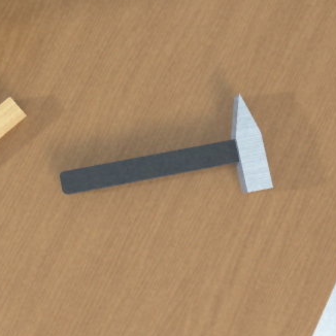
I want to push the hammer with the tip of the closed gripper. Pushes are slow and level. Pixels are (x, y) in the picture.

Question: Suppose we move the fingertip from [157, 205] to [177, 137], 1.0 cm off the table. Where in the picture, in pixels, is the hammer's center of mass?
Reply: [238, 153]

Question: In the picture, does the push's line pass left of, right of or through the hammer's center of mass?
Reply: Left of it

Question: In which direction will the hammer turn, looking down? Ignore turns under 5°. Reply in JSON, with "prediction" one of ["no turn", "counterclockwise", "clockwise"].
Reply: {"prediction": "clockwise"}
